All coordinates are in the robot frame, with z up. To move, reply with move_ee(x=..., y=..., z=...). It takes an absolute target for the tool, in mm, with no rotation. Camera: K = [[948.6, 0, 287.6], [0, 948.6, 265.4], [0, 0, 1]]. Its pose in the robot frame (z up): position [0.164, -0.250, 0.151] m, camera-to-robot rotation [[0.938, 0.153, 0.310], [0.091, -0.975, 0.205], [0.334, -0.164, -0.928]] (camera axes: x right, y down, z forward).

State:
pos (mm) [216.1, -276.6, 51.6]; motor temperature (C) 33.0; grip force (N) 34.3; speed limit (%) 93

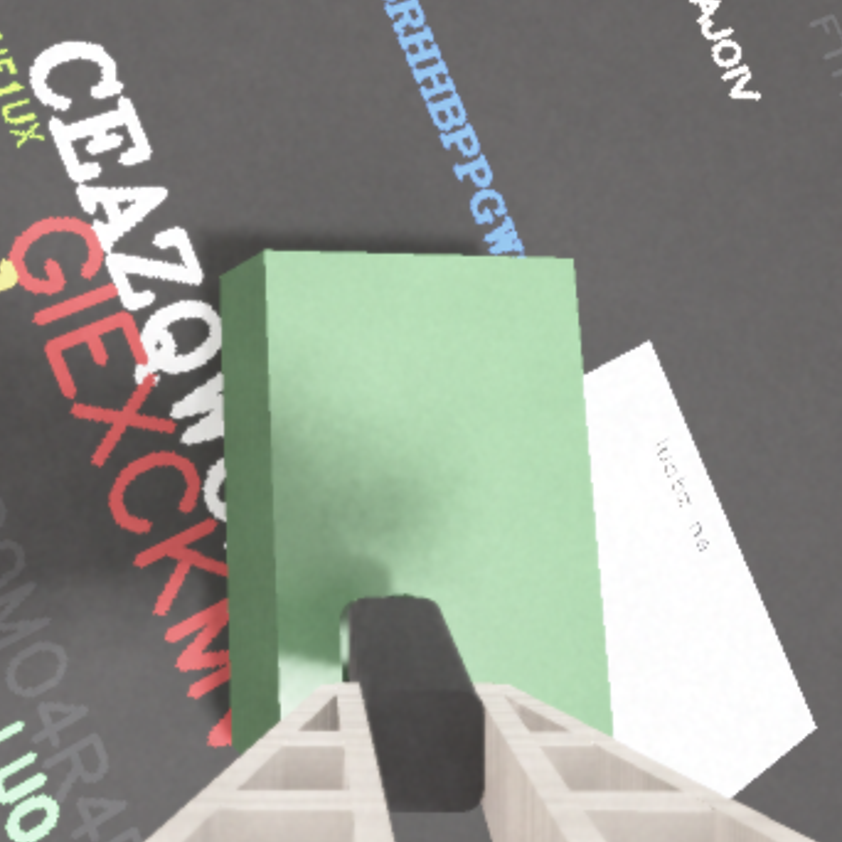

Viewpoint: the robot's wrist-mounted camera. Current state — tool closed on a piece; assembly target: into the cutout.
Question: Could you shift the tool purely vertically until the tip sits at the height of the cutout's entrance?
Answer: move_ee(x=216.1, y=-276.6, z=43.2)
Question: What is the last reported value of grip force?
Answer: 34.3 N
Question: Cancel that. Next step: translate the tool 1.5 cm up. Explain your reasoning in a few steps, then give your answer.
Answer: Now at [216.1, -276.6, 51.6]
Move by [0.0, 0.0, 15.0]
x: 216.1 + 0.0 = 216.1
y: -276.6 + 0.0 = -276.6
z: 51.6 + 15.0 = 66.6
Answer: move_ee(x=216.1, y=-276.6, z=66.6)
